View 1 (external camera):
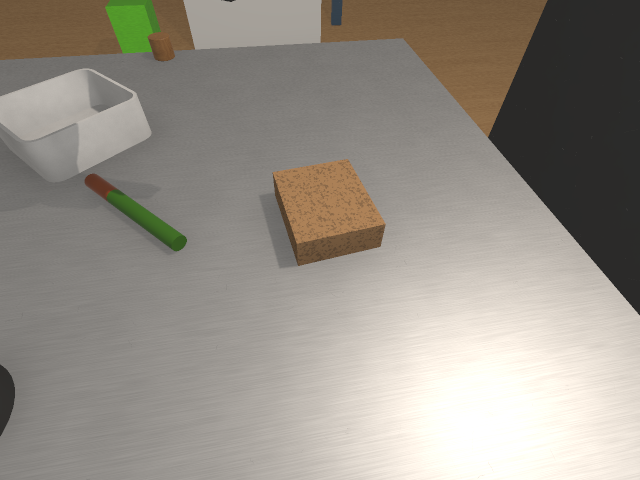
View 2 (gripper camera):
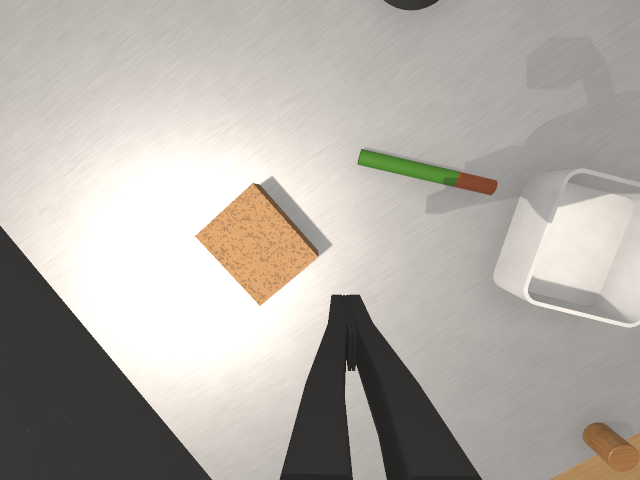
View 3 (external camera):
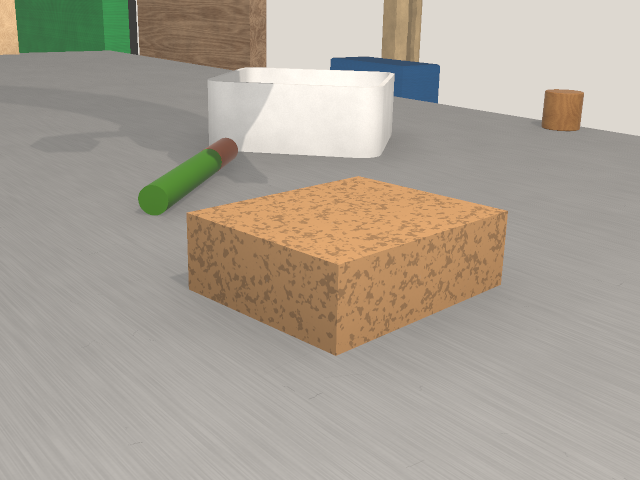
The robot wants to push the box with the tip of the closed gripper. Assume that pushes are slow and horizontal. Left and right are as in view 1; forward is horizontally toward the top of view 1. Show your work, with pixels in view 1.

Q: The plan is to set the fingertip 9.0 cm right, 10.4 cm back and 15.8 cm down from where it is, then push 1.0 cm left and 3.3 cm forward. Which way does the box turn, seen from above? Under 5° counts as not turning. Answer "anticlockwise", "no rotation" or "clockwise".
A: Center of mass: (324, 208)
Path: (351, 262) to (337, 232)
Looking along the push, its line passes 0.1 cm right of the center of mass.
That leaves almost no lever to turn it.
Answer: no rotation
